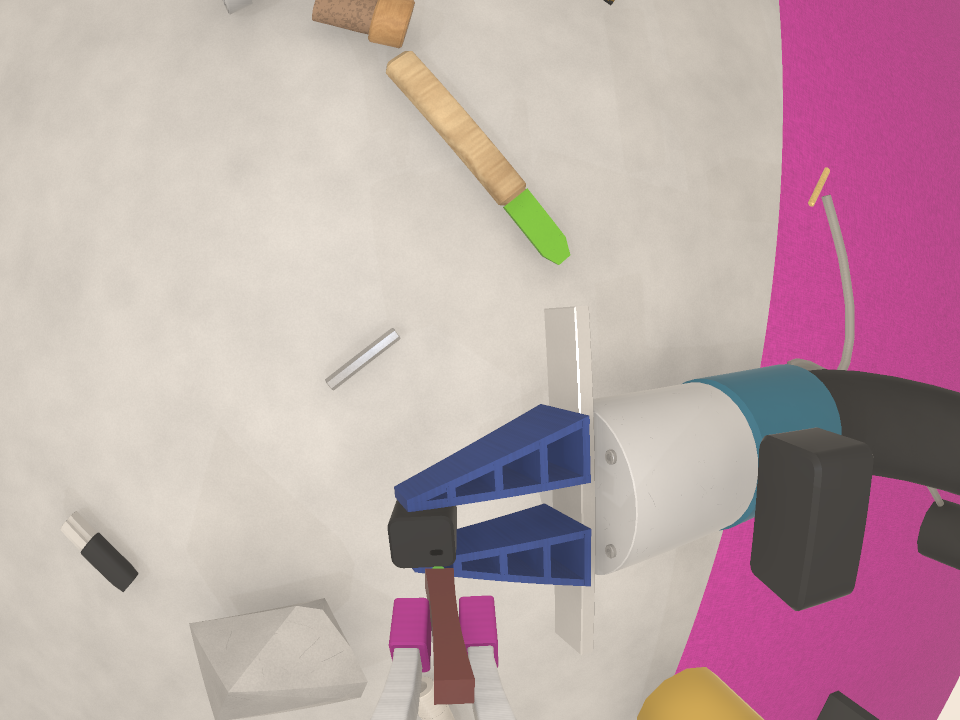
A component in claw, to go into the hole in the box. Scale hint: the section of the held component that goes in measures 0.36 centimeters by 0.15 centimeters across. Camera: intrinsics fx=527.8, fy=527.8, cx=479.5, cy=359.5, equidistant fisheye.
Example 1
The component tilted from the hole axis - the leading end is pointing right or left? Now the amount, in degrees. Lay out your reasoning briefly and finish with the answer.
Leading end at [438, 568]
50 mm back along its center line: [452, 679]
If it were straight, that would be at [428, 680]
The difference has a component of 24.2 px right
At about 5.19 px/mm, that's 24.2 / 5.19 = 4.7 mm
Its back end leans asin(4.7 / 50) = 5° that way, so its leading end points left
Answer: 5 degrees left
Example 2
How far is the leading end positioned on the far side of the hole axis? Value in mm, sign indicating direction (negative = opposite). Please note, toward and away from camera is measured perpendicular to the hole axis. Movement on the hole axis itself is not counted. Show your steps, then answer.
Leading end at [438, 568], hole at [436, 552]
Gap along the axis ≈ 9.7 mm
Pushed straight in, it lands at [439, 554]
Its miss has a component of 1.1 px away from the camera
Scale that way ≈ 2.99 px/mm
Offset = 1.1 / 2.99 = 0.4 mm
Answer: 0.4
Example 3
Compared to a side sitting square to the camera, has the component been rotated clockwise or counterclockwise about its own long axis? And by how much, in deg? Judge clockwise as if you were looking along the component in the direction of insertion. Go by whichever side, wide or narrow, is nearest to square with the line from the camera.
6 degrees clockwise
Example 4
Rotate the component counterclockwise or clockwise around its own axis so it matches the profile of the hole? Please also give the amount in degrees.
5 degrees counterclockwise
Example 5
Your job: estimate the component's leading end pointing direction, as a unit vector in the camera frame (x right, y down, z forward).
[-0.13, -0.07, 0.99]
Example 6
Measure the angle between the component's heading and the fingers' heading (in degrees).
16
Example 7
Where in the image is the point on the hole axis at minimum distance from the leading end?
[434, 567]
